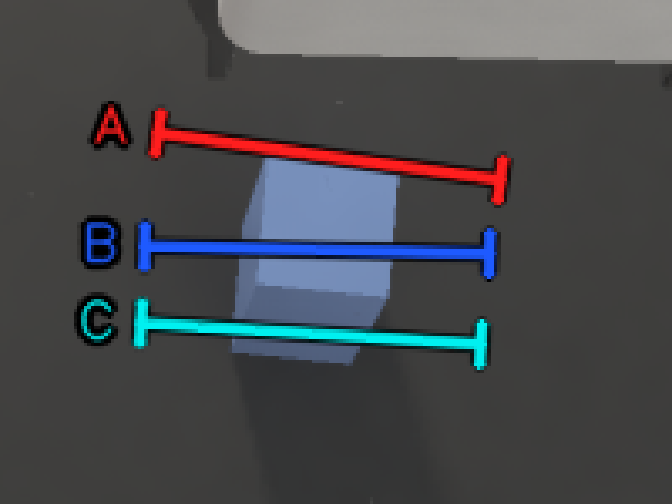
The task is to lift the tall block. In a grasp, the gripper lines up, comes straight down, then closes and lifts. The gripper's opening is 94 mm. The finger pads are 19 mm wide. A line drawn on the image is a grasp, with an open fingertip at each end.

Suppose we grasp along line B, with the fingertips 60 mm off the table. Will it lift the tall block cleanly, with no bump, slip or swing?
Yes
